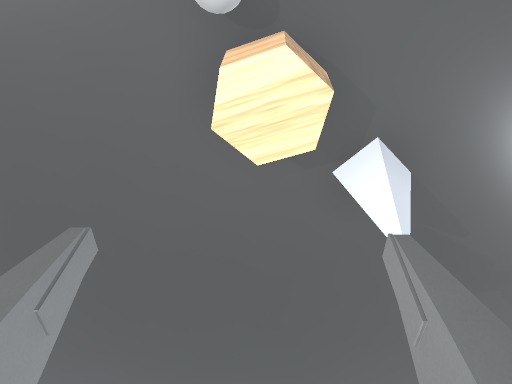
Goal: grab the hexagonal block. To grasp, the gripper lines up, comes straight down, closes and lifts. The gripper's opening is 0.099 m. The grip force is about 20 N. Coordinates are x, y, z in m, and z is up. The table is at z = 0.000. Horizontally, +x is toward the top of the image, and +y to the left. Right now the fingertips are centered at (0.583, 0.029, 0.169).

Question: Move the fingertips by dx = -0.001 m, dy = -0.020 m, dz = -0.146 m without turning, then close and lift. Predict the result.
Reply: It's held firmly, and lifts cleanly.
